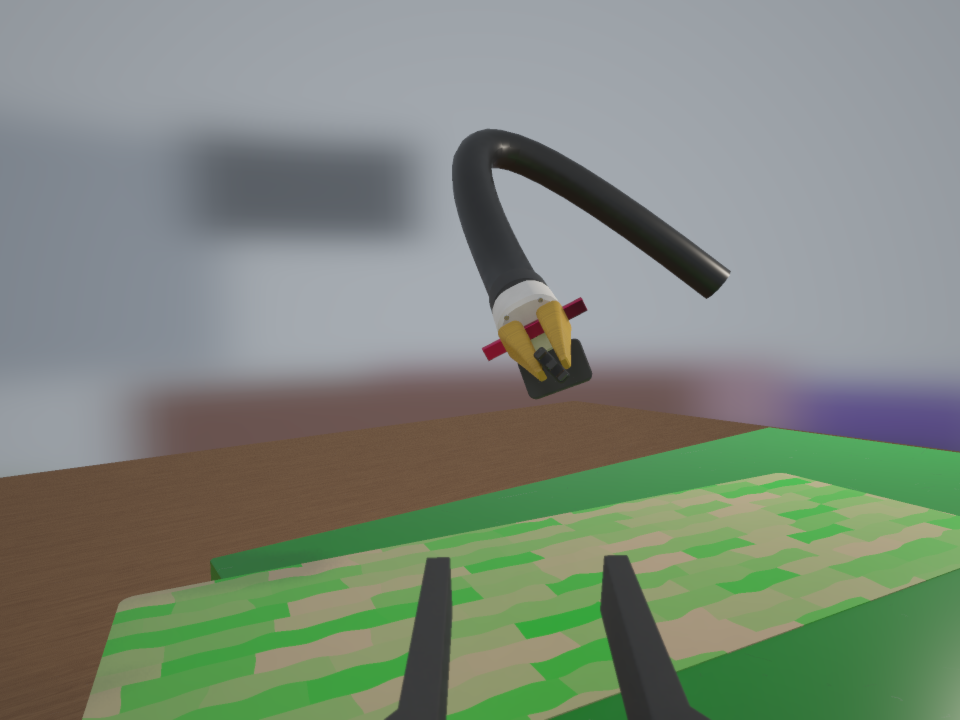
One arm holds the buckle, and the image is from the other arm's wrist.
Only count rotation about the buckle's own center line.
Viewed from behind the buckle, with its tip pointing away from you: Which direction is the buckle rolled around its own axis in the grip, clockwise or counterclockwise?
Clockwise
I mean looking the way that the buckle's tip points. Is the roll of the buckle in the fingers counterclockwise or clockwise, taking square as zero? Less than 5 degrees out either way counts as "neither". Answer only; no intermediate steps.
Clockwise
